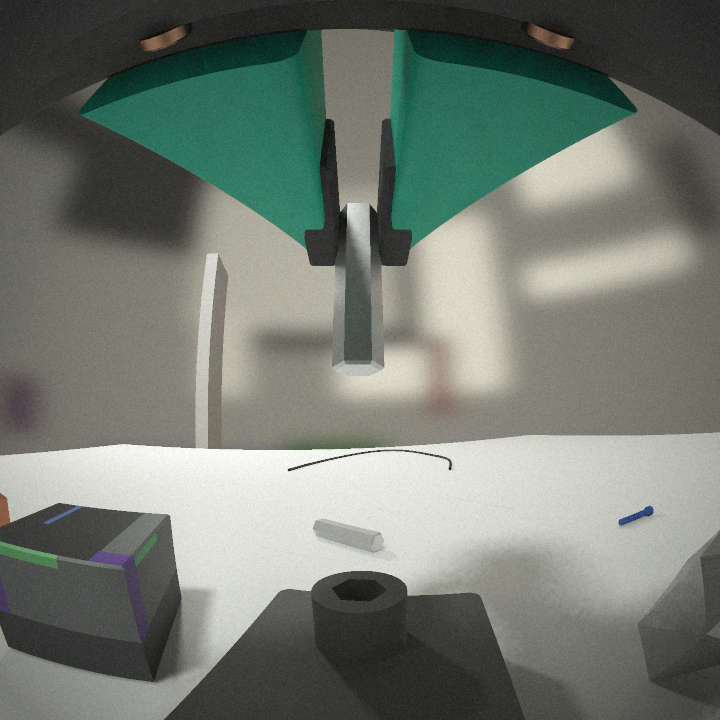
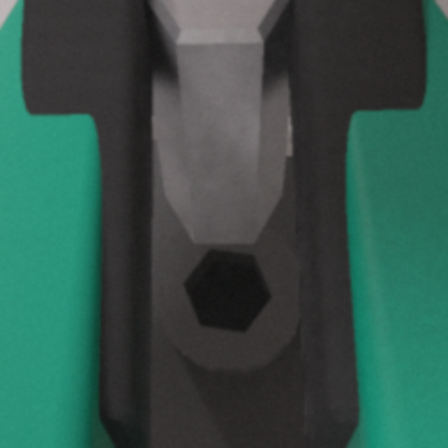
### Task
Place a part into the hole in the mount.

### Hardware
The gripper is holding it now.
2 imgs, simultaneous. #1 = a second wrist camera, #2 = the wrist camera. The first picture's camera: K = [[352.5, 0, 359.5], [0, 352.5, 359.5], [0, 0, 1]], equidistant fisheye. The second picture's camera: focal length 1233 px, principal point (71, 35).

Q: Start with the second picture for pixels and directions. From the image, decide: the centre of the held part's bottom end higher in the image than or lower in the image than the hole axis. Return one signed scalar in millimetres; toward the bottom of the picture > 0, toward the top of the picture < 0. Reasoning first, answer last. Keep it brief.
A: Tip at (223, 197), hole at (227, 290)
Gap along the axis ≈ 37.2 mm
Pushed straight in, it lands at (233, 260)
Its miss has a component of 29.8 px toward the top of the picture
Scale that way ≈ 9.68 px/mm
Offset = 29.8 / 9.68 = 3.1 mm
Answer: -3.1
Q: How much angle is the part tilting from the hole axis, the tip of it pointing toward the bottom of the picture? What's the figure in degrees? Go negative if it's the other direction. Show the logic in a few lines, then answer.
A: Tip at (223, 197)
30 mm back along its center line: (218, 13)
If it were straight, that would be at (206, 97)
The difference has a component of 85.7 px toward the top of the picture
At about 17.63 px/mm, that's 85.7 / 17.63 = 4.9 mm
Its top leans asin(4.9 / 30) = 9° that way, so its tip points toward the bottom of the picture
Answer: 9
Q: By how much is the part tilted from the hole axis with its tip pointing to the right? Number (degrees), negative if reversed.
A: -2
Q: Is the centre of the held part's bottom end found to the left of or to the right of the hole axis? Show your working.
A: Tip at (223, 197), hole at (227, 290)
Gap along the axis ≈ 37.2 mm
Pushed straight in, it lands at (233, 260)
Its miss has a component of 7.7 px to the right
Scale that way ≈ 9.63 px/mm
Offset = 7.7 / 9.63 = 0.8 mm
Answer: Right
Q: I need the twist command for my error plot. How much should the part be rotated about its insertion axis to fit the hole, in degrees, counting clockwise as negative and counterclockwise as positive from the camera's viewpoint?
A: -8°
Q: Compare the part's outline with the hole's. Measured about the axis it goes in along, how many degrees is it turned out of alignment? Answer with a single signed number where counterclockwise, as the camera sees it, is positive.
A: +8 degrees
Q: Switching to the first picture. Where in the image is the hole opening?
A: (359, 589)
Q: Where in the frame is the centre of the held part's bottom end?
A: (358, 370)
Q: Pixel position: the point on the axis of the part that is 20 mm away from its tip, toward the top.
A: (358, 269)
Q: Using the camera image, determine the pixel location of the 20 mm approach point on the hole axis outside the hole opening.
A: (355, 476)
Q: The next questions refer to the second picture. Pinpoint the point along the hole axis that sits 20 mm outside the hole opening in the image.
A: (221, 266)
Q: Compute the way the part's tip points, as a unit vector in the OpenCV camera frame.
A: [0.12, 0.45, 0.88]
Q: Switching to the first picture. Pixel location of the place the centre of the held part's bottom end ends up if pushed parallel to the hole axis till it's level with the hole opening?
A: (363, 581)
